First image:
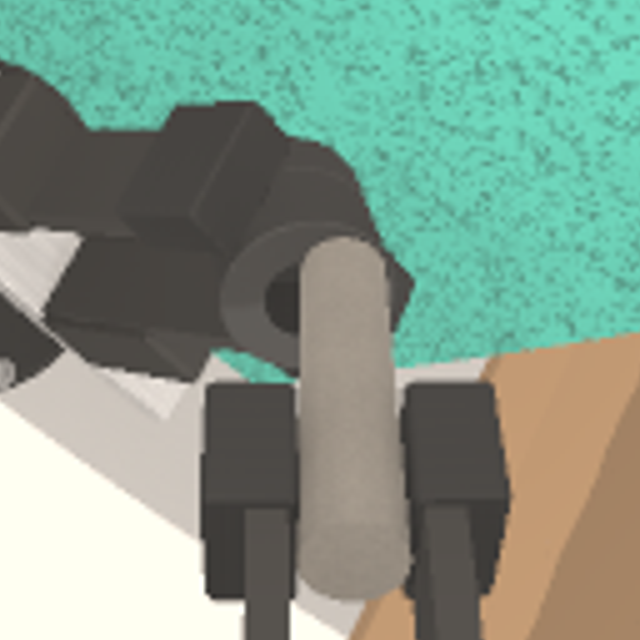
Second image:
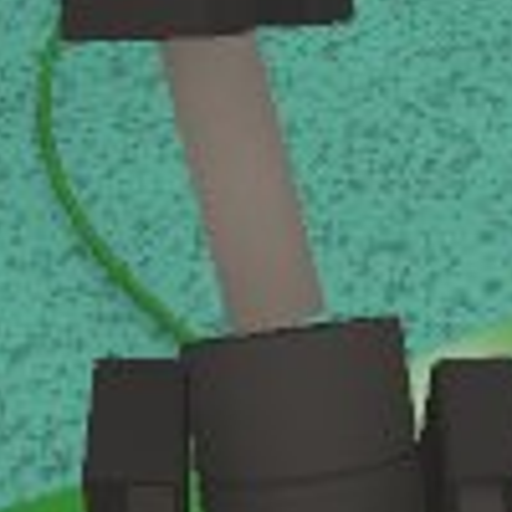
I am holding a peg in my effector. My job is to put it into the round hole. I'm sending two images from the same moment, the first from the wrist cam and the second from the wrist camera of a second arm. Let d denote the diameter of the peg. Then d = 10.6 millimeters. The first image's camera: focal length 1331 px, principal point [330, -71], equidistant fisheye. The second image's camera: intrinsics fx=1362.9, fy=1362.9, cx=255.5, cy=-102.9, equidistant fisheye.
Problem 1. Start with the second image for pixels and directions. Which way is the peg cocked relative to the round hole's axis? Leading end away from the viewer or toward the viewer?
away
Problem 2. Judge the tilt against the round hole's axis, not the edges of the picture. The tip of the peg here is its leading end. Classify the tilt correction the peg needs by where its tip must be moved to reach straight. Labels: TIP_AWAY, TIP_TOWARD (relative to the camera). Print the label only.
TIP_TOWARD
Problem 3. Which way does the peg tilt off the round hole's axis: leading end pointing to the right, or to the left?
right
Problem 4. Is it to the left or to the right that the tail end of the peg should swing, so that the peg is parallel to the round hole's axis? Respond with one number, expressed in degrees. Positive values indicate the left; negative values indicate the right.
-6
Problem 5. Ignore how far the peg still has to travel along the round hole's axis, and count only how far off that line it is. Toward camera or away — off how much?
6 mm away from the camera.
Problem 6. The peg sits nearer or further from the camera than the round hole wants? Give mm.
Further, 6 mm.
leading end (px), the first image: [343, 274]
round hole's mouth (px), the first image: [309, 298]
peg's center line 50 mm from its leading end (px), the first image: [353, 549]
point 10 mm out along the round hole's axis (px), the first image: [322, 344]
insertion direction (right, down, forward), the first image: [-0.17, -0.32, 0.93]
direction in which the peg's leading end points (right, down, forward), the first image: [-0.01, -0.29, 0.96]
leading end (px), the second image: [277, 320]
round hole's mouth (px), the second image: [290, 330]
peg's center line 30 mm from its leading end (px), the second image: [209, 47]
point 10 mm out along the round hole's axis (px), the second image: [277, 233]
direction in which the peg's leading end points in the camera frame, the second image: [0.24, 0.96, -0.15]
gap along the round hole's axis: 1 mm
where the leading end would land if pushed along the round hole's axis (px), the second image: [279, 329]
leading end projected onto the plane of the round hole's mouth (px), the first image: [341, 269]
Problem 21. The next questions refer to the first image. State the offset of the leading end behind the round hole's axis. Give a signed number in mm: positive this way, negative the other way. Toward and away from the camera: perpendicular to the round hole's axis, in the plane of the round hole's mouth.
-3
